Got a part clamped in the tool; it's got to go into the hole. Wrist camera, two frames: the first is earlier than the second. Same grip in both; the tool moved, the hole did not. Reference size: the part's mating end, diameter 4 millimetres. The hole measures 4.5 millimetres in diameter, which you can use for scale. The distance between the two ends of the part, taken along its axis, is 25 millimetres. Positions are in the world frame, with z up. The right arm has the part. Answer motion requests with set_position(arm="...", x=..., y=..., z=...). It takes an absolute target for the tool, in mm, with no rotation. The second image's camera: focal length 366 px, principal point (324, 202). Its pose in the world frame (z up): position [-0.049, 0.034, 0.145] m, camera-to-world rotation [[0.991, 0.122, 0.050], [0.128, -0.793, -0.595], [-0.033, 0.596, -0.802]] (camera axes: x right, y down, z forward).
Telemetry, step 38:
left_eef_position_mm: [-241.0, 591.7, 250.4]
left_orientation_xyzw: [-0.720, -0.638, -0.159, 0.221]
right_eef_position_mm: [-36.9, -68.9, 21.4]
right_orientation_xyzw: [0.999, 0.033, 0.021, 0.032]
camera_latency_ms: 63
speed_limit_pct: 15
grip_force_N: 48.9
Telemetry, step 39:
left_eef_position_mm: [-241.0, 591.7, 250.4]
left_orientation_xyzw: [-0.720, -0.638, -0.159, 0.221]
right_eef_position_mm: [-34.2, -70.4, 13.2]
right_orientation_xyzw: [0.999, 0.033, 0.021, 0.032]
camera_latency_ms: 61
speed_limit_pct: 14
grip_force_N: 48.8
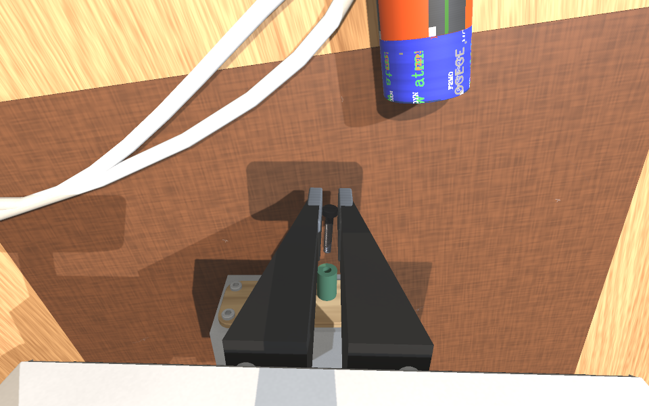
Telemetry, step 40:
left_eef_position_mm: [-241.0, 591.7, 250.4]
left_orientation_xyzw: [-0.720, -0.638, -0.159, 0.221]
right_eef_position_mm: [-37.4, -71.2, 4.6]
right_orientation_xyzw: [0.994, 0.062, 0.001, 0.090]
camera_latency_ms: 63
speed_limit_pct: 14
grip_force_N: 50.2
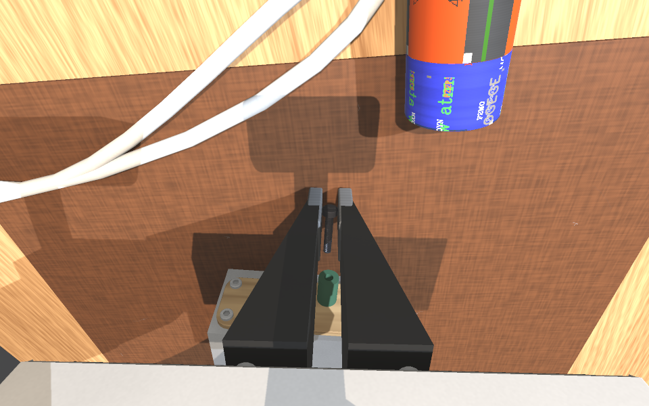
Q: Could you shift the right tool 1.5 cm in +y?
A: set_position(arm="right", x=-37.4, y=-56.2, z=4.6)
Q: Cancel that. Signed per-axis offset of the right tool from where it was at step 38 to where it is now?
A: [-0.5, -2.3, -16.8]
